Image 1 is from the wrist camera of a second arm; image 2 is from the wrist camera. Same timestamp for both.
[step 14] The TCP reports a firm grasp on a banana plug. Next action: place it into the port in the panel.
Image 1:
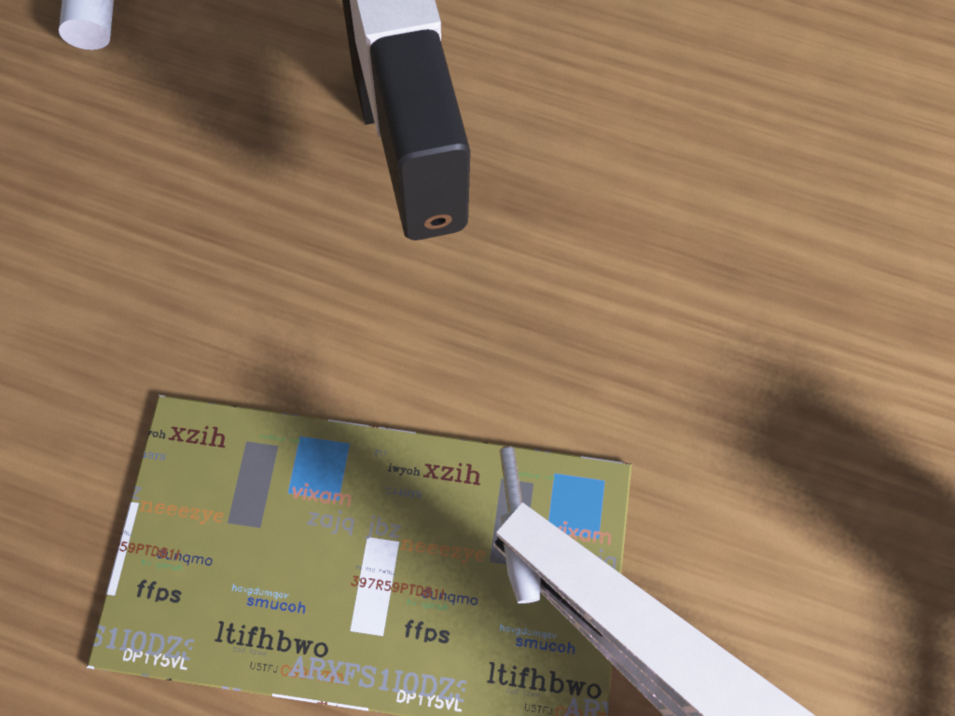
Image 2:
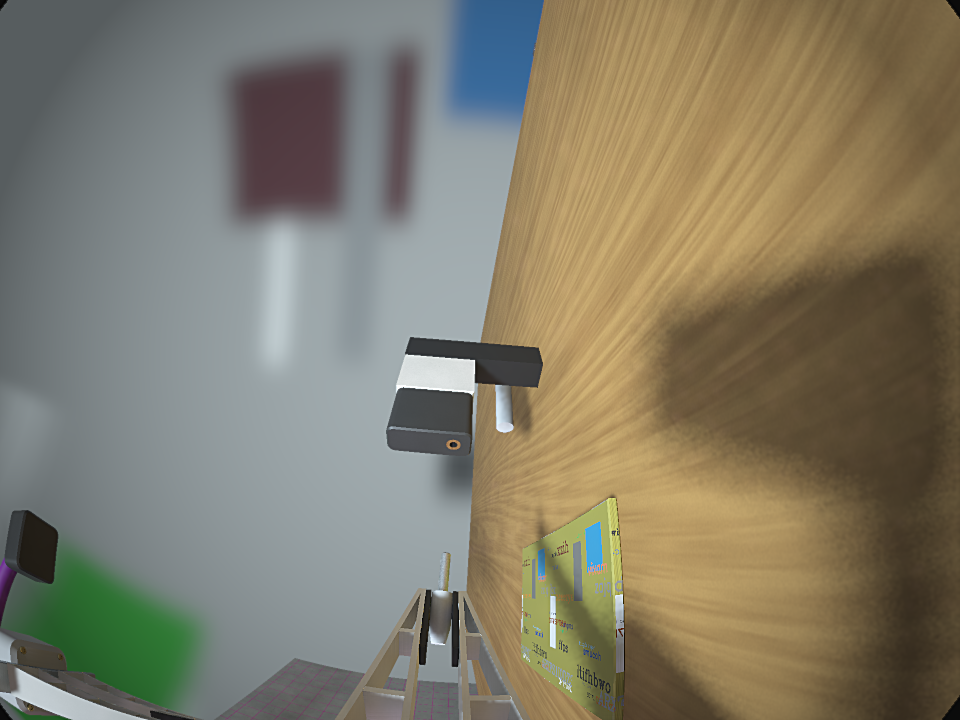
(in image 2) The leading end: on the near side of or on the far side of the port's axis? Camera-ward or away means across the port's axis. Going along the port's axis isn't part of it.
near side

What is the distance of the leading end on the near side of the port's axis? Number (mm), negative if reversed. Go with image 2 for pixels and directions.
3.0

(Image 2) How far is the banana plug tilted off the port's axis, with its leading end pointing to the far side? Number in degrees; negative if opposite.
-6

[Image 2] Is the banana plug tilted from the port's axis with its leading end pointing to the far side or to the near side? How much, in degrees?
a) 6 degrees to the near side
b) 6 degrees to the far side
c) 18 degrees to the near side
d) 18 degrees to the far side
a

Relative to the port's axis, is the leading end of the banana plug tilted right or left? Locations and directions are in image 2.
right

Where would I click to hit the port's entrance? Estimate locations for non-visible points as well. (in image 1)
(438, 221)

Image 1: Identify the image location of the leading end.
(506, 447)

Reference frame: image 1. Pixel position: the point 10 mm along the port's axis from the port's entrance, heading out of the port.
(446, 253)

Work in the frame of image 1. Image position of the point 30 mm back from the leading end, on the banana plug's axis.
(523, 562)

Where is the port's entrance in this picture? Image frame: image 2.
(453, 444)

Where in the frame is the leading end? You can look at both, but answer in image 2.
(446, 553)

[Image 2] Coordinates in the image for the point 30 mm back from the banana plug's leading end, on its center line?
(440, 621)

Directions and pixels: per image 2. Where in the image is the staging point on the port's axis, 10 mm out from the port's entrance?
(452, 458)

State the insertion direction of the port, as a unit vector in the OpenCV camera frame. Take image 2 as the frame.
[0.00, -0.53, 0.85]

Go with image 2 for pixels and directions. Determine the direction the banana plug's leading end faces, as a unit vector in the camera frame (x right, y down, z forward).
[0.04, -0.62, 0.78]

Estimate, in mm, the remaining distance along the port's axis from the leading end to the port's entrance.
67.9 mm

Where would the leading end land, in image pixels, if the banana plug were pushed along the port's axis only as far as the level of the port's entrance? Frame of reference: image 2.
(453, 440)

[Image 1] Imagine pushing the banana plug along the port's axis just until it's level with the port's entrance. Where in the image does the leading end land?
(448, 219)
